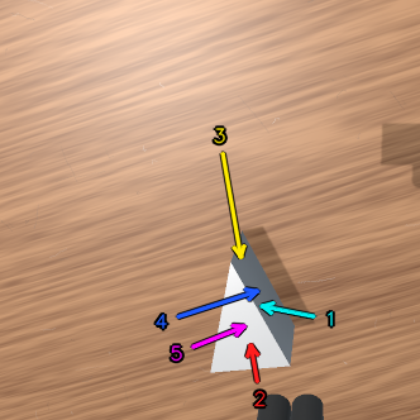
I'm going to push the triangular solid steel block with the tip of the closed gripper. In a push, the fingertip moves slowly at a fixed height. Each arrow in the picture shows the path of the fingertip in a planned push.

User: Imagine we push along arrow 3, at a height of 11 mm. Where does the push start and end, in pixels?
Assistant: From [222, 153] to [240, 256]

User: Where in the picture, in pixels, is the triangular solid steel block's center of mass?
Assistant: [248, 315]

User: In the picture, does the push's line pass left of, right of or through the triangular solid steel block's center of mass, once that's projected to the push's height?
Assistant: Through it

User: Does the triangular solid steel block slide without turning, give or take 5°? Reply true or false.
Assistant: true
